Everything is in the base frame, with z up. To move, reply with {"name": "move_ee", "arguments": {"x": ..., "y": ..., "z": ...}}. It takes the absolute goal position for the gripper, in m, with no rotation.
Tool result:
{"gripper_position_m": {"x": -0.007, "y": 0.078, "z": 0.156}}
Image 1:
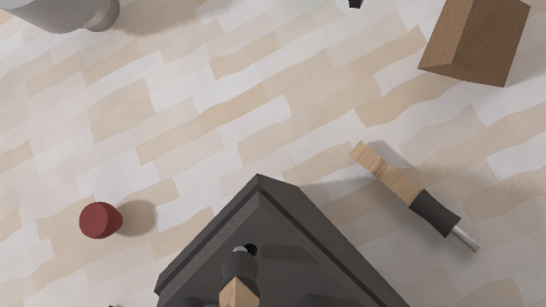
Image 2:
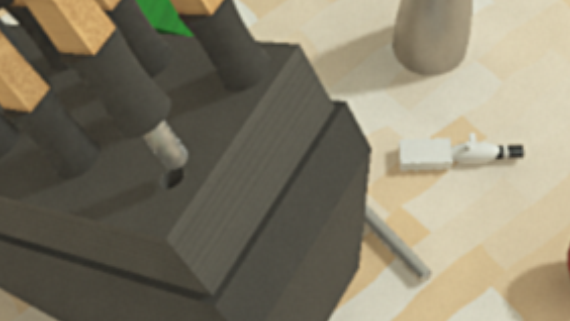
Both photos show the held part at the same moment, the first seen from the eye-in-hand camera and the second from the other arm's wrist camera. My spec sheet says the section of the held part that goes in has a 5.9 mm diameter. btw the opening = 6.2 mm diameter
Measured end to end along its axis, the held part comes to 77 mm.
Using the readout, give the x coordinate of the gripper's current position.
-0.007 m

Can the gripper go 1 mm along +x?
{"name": "move_ee", "arguments": {"x": -0.006, "y": 0.078, "z": 0.156}}
